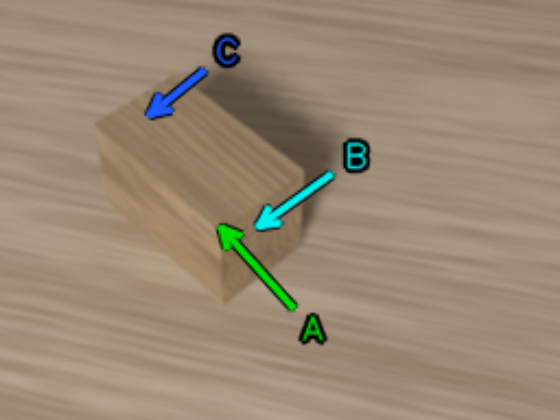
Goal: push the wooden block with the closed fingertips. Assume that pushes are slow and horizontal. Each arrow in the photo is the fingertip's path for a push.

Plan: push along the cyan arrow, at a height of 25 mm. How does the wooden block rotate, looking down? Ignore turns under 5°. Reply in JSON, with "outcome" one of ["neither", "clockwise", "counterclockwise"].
{"outcome": "clockwise"}
